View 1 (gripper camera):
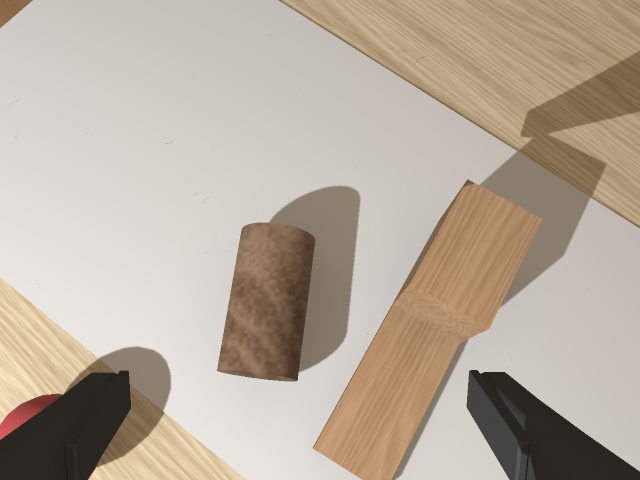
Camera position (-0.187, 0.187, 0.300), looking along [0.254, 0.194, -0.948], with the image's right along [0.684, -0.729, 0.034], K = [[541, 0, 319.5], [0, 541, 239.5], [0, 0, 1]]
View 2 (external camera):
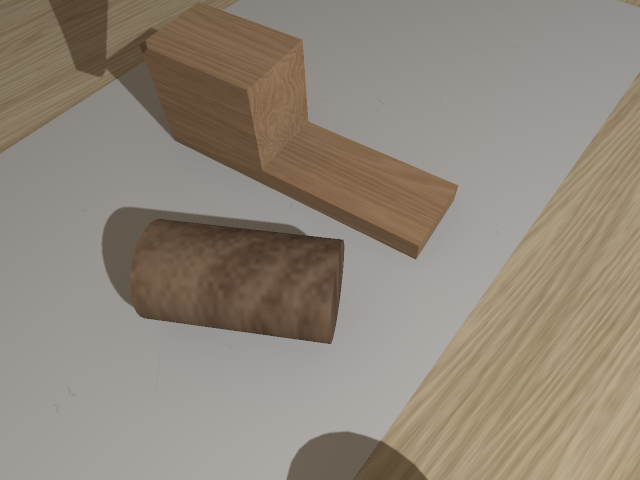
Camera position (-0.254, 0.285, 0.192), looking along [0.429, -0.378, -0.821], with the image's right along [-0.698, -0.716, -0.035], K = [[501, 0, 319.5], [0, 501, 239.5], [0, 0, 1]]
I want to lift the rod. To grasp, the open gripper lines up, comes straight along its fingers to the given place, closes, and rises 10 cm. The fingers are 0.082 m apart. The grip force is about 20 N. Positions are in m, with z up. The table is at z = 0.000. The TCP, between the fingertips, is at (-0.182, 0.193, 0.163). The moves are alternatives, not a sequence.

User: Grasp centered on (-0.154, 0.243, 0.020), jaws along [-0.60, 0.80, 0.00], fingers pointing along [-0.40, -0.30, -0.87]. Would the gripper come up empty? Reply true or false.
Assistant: false

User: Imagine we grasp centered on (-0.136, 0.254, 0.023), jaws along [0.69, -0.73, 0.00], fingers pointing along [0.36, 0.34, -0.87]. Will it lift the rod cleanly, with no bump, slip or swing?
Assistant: Yes.

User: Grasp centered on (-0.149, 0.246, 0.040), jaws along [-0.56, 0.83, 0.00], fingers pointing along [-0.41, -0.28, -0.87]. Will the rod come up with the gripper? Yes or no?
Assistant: No
